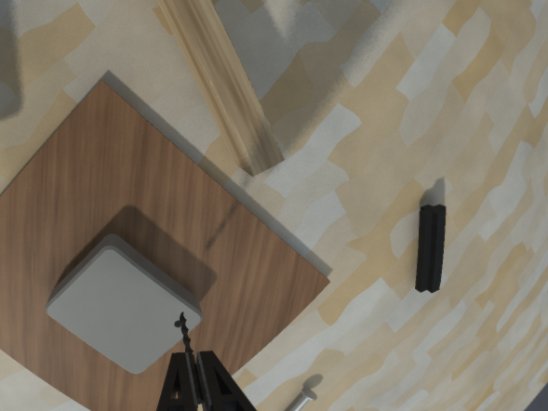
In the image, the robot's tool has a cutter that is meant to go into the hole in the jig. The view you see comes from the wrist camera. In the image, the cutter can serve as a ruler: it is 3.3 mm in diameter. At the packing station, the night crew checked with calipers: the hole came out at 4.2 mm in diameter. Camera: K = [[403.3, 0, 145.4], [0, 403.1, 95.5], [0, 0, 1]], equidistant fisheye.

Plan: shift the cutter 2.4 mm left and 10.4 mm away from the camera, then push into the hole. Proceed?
Yes. It's already straight, so go ahead.
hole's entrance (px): (178, 324)
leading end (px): (182, 314)
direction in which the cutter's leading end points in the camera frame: [-0.02, -0.01, 1.00]
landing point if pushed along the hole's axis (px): (180, 306)
